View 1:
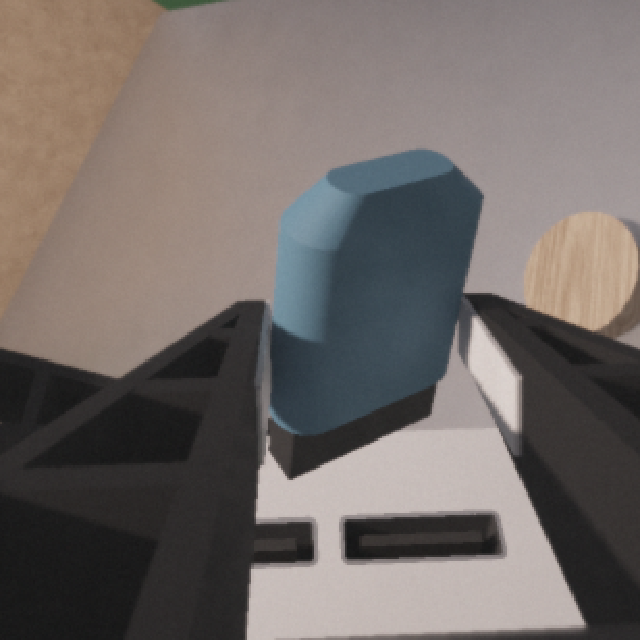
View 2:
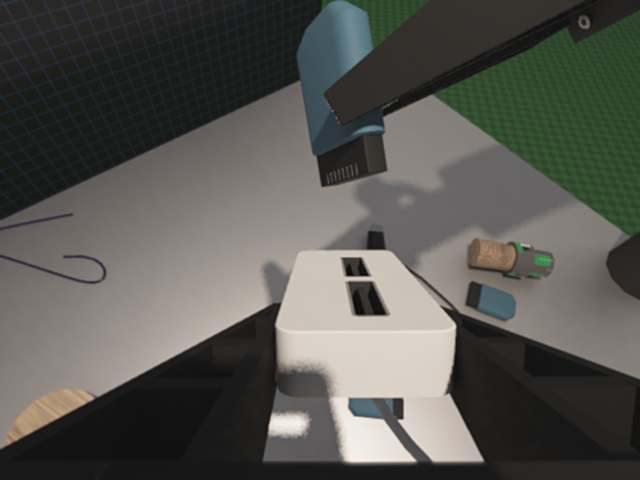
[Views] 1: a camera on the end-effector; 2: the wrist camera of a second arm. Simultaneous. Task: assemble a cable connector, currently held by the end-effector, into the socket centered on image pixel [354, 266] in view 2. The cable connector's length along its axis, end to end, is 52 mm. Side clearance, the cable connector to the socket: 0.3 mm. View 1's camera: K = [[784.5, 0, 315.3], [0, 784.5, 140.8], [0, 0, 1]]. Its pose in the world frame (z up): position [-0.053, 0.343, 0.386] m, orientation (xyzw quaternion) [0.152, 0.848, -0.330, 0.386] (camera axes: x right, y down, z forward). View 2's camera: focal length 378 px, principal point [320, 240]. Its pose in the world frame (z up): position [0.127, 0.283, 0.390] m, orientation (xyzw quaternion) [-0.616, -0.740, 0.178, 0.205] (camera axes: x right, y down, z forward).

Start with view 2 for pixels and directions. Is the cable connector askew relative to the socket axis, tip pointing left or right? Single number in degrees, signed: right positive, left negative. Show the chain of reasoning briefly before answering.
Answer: Tip at [351, 180]
50 mm back along its center line: [327, 25]
If it were straight, that would be at [352, 15]
The difference has a component of 25.8 px left
At about 3.18 px/mm, that's 25.8 / 3.18 = 8.1 mm
Its rear end leans asin(8.1 / 50) = 9° that way, so its tip points right
Answer: 9

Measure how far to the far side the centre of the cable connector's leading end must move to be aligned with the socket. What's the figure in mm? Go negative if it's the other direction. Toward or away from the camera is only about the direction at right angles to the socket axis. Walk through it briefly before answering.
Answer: View 2: tip at [351, 180], socket at [354, 266]
View 1: tip at [352, 432], socket at [421, 536]
Let g be the gap along the axis, d the offset away from view 2's camera, and s the offset to the right in view 2
s ≈ -1.2 mm
In view 2 it looks 28.3 mm out along the axis: 0.97 g + 0.24 d = 28.3
In view 1 it looks -13.9 mm across the axis (right is positive): 0.98 d + 0.19 s = -13.9
Solving: g = 32.6 mm, d = -14.0 mm
Answer: 14.0

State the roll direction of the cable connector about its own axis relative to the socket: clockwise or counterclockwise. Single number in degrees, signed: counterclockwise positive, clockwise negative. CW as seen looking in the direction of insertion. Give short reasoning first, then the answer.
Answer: Across its tip, its midline runs from [342, 181] to [360, 178]
Matched to the socket, that would run from [340, 181] to [362, 178]
So it's rolled about 30° counterclockwise
Answer: 30

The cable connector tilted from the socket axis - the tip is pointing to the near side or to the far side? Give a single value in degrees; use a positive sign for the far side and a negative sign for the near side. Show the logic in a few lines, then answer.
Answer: If it were straight, the cable connector would be seen about 89° from end-on
It's seen about 94° from end-on
Its rear end leans 94 - 89 = 5° to the far side, so its tip points to the near side
Answer: -5

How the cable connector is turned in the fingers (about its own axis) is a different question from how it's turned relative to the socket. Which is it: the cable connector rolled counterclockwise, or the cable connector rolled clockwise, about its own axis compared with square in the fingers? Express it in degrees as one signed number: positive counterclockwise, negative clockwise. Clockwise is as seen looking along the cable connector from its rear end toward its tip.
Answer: 30
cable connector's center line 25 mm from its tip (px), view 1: [369, 318]
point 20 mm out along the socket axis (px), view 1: [429, 481]
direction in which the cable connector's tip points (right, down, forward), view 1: [-0.08, 0.88, 0.46]
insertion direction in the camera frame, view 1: [0.01, 0.80, 0.60]
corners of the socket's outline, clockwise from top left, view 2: [342, 257], [360, 257], [369, 276], [346, 276]
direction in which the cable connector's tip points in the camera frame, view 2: [0.16, 0.98, 0.07]
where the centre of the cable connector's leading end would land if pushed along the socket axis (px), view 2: [350, 275]
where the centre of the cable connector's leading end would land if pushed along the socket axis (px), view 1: [350, 527]
